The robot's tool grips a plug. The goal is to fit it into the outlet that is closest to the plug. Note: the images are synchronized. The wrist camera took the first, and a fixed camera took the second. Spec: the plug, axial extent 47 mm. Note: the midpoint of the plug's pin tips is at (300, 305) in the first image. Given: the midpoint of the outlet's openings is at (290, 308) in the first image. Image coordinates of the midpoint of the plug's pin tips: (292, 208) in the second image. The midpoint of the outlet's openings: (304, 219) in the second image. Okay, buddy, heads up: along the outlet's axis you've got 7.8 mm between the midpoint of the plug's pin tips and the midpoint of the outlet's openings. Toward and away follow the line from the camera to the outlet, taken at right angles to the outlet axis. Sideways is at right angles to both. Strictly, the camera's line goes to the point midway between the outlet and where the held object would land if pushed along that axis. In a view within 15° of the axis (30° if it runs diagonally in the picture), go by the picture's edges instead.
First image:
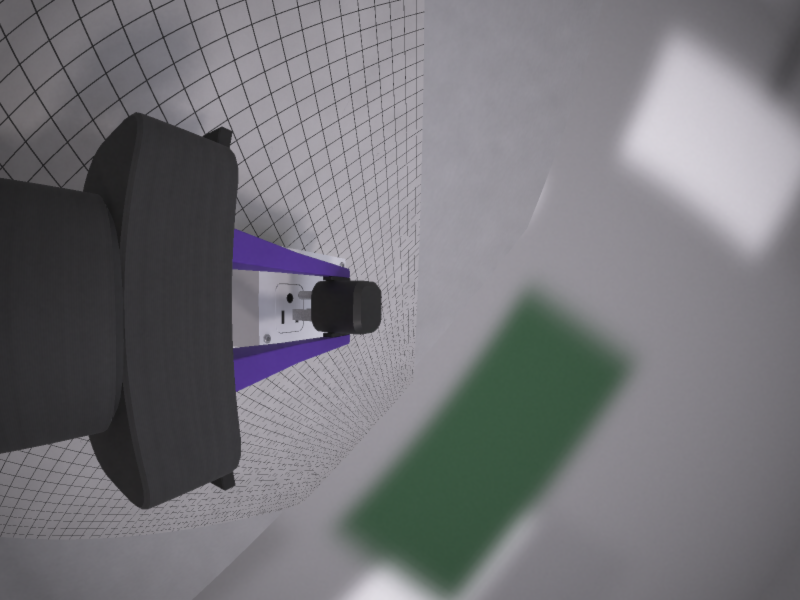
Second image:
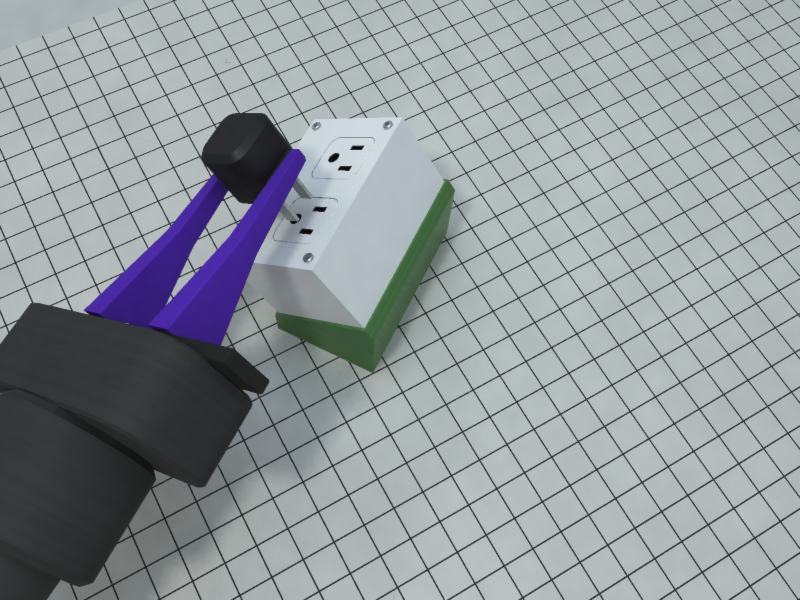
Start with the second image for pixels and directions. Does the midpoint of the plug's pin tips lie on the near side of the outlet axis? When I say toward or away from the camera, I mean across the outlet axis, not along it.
No
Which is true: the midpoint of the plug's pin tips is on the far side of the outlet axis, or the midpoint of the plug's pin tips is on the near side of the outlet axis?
Far side
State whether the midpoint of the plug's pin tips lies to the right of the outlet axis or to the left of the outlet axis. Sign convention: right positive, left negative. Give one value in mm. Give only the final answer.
-0.8
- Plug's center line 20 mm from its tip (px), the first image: (327, 306)
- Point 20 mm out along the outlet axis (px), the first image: (316, 308)
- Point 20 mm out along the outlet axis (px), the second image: (279, 190)
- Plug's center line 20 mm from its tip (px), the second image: (267, 178)
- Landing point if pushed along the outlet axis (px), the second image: (302, 219)
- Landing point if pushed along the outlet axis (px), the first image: (290, 305)
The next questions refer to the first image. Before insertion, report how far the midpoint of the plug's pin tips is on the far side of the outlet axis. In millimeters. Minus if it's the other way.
0.0
